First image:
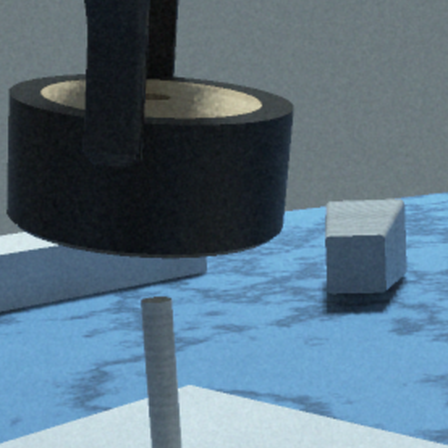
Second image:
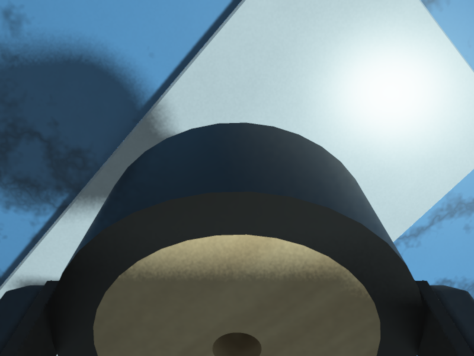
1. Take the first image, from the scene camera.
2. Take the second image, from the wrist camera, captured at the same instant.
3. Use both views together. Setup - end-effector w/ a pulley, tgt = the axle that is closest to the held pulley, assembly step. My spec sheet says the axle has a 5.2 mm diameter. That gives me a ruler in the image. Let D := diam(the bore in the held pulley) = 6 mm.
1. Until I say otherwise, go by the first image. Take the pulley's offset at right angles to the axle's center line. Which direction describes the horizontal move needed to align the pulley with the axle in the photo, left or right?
Right

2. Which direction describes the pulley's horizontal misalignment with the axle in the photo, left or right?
Left

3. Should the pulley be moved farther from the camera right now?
Yes

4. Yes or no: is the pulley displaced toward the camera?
Yes

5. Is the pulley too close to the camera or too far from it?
Too close

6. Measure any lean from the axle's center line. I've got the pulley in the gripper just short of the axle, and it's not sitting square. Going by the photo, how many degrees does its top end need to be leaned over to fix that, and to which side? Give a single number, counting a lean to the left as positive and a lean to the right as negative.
7°

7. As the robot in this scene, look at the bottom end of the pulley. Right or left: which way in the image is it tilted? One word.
left

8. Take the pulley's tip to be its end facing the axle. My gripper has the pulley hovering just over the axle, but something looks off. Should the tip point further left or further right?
Further right.

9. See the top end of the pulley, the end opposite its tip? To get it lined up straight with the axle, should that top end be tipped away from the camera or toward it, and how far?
Away from the camera, 7 degrees.

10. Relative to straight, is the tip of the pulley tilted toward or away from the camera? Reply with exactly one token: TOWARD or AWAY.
AWAY
